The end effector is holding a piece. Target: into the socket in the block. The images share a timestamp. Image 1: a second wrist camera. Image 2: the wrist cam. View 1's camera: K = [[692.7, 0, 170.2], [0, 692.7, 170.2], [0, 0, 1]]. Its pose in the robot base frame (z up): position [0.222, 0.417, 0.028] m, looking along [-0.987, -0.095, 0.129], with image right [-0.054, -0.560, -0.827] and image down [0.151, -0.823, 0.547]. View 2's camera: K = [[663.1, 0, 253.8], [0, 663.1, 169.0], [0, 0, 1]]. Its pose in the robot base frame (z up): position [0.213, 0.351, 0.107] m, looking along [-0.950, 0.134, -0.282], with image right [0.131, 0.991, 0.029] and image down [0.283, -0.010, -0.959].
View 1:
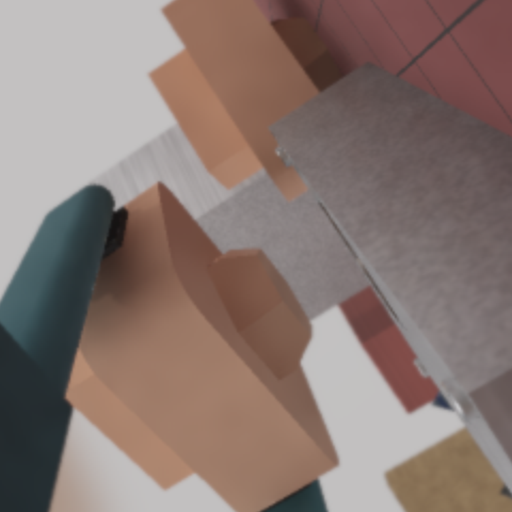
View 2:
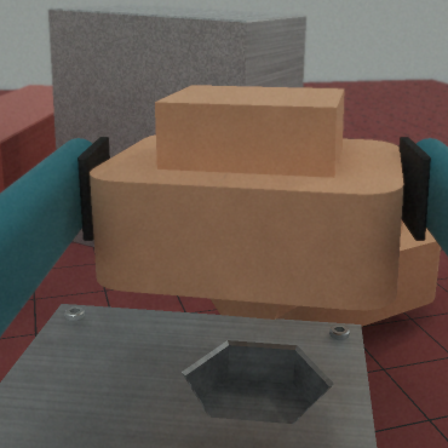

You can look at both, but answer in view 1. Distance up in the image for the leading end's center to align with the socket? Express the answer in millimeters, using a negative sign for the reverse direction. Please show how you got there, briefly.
Leading end at [285, 291], socket at [358, 261]
Gap along the axis ≈ 15.4 mm
Pushed straight in, it lands at [350, 250]
Its miss has a component of 13.4 px up in the image
Scale that way ≈ 5.27 px/mm
Offset = 13.4 / 5.27 = 2.5 mm
=> -2.5
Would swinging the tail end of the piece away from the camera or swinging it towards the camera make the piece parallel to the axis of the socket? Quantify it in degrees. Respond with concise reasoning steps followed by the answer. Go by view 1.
If it were straight, the piece would be seen about 95° from end-on
It's seen about 97° from end-on
Its tail end leans 97 - 95 = 2° away from the camera, so its leading end points towards the camera
=> Towards, 2 degrees
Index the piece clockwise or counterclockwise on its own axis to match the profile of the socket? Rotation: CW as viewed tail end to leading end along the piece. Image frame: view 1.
Counterclockwise
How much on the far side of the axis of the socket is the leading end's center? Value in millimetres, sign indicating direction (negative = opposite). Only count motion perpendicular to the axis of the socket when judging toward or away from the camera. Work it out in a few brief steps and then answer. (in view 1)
View 1: leading end at [285, 291], socket at [358, 261]
View 2: leading end at [255, 296], socket at [257, 378]
Let g be the gap along the axis, d the offset away from view 1's camera, and s the offset downward in view 1
s ≈ -2.5 mm
In view 1 it looks 15.6 mm out along the axis: 1.0 g + 0.02 d = 15.6
In view 2 it looks -0.8 mm across the axis (right is positive): -0.47 d - 0.88 s = -0.8
Solving: g = 15.5 mm, d = 6.4 mm
=> 6.4
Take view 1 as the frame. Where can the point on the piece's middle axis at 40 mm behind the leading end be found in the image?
[127, 390]
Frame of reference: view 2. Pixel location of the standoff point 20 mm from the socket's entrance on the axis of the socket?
[260, 292]
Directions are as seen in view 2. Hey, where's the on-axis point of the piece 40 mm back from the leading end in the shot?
[256, 113]
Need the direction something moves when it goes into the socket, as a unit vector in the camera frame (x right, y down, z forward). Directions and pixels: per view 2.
[-0.03, 0.96, 0.28]
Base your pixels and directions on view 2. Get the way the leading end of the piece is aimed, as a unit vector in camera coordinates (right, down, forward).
[0.00, 0.97, 0.25]
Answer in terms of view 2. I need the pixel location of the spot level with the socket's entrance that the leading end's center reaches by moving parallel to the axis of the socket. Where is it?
[253, 359]
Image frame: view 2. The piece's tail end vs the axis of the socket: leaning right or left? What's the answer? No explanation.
Left
